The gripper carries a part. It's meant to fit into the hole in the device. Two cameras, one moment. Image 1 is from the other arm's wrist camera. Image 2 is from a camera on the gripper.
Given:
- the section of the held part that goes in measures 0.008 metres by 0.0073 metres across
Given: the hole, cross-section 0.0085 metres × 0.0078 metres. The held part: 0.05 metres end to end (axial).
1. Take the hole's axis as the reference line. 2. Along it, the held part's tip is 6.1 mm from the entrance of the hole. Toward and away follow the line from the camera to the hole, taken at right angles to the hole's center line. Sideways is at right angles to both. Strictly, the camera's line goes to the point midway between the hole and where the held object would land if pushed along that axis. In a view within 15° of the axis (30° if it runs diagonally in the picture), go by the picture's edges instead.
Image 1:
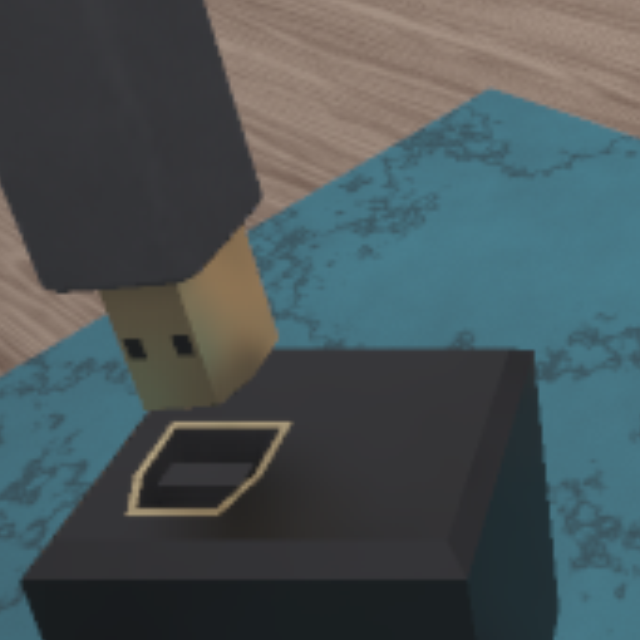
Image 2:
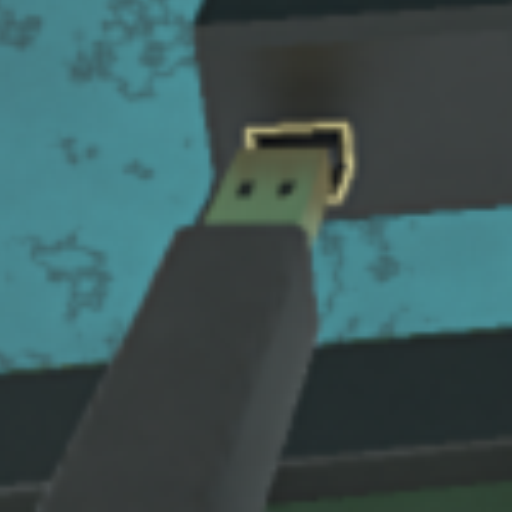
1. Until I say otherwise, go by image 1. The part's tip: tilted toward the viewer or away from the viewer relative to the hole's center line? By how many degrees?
toward, 4°
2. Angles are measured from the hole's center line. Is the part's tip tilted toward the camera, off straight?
Yes.
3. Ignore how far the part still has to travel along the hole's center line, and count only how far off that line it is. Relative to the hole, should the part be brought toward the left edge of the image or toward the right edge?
It should be brought toward the left edge.
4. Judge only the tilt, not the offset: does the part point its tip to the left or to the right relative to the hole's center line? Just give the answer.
right
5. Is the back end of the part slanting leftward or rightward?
It slants leftward.
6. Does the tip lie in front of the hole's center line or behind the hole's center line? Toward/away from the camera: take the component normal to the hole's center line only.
behind
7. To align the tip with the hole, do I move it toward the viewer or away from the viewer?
toward
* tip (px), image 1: (207, 376)
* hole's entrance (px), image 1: (204, 466)
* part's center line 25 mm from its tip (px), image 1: (104, 81)
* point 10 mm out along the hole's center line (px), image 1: (176, 362)
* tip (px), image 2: (287, 181)
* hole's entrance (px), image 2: (301, 164)
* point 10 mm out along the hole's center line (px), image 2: (283, 239)
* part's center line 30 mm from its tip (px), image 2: (173, 468)
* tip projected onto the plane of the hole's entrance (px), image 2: (298, 138)
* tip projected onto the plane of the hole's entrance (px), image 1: (223, 436)
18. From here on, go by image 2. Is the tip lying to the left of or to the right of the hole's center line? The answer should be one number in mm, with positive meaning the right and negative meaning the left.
-0.9
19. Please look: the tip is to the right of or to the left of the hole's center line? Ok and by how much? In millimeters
left, 0.9 mm
